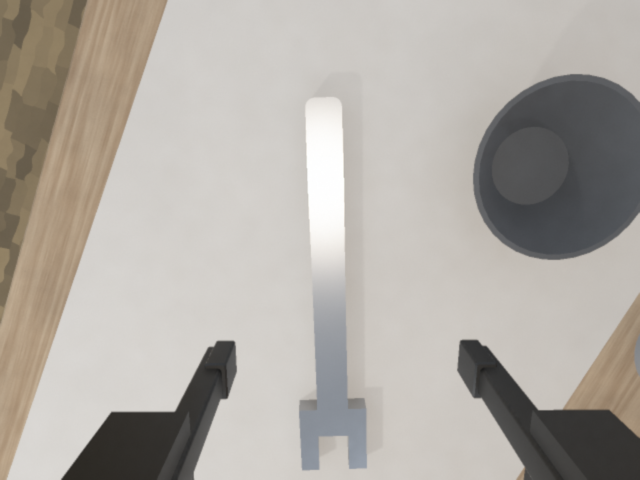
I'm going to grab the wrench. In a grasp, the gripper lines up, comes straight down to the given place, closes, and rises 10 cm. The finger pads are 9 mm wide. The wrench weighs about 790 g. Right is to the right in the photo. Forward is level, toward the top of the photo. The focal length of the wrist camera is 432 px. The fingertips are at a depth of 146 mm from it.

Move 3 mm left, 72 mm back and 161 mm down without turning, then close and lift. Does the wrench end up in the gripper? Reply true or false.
true

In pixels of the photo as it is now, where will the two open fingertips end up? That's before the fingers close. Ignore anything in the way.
(276, 337) and (377, 336)

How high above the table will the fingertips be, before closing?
8 mm

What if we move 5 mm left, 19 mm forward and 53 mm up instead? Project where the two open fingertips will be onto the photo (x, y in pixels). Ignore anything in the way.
(162, 401) and (520, 400)

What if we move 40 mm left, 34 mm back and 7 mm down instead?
(137, 429) and (339, 428)
